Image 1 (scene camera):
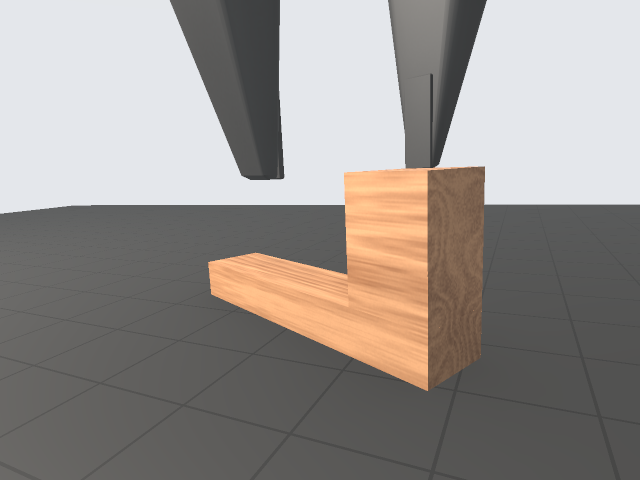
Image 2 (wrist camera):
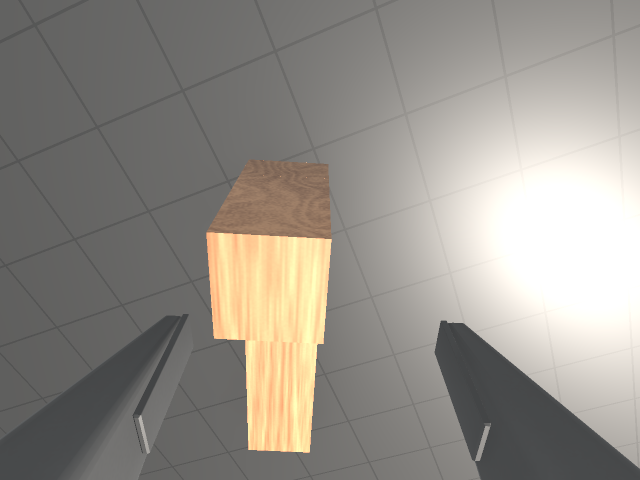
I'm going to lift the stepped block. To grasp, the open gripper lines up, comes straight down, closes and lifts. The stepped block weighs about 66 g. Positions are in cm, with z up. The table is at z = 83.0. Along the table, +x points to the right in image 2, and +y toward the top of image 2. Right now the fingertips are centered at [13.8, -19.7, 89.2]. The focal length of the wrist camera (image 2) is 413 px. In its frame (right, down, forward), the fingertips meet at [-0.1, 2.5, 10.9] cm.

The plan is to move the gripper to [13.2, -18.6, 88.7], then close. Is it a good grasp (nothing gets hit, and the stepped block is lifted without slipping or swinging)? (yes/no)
yes
